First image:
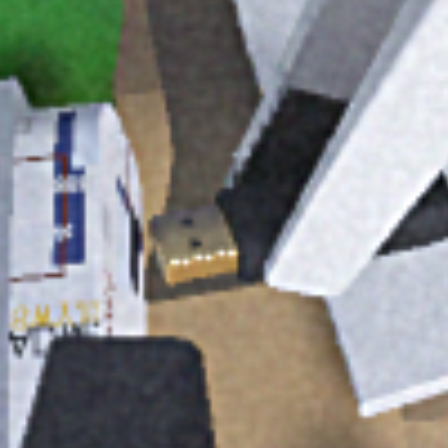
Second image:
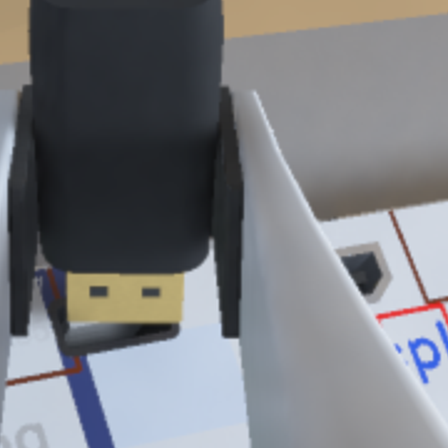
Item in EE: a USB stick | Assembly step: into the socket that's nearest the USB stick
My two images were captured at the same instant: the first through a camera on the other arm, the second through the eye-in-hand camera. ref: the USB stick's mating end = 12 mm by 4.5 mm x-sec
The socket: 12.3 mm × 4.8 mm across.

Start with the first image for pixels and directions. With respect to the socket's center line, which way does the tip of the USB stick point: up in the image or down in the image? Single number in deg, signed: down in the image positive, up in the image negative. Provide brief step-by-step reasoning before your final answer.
Tip at (157, 250)
30 mm back along its center line: (334, 216)
If it were straight, that would be at (342, 231)
The difference has a component of 16.4 px up in the image
At about 6.2 px/mm, that's 16.4 / 6.2 = 2.6 mm
Its back end leans asin(2.6 / 30) = 5° that way, so its tip points down in the image
So: 5
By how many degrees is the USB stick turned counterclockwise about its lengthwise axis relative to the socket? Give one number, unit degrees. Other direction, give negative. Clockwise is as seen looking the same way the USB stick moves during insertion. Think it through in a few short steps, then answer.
Across its tip, its midline runs from (156, 239) to (157, 260)
Matched to the socket, that would run from (158, 243) to (156, 256)
So it's rolled about 20° clockwise
So: -20
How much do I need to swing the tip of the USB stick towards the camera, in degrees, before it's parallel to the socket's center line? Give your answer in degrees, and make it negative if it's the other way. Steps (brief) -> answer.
If it were straight, the USB stick would be seen about 80° from end-on
It's seen about 99° from end-on
Its back end leans 99 - 80 = 19° away from the camera, so its tip points towards the camera
So: -19
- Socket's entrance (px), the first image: (134, 252)
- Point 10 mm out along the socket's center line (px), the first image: (195, 246)
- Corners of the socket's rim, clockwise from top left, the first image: (131, 211), (137, 225), (138, 293), (132, 280)
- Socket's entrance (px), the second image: (114, 319)
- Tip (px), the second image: (125, 305)
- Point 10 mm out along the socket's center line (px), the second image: (143, 280)
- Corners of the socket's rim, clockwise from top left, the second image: (54, 308), (159, 289), (173, 330), (67, 350)
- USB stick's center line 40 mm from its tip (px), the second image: (125, 45)
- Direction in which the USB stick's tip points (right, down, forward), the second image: [0.01, 0.65, 0.76]
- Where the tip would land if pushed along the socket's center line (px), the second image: (114, 319)
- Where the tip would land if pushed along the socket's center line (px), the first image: (134, 252)
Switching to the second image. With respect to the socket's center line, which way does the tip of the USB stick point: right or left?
Right
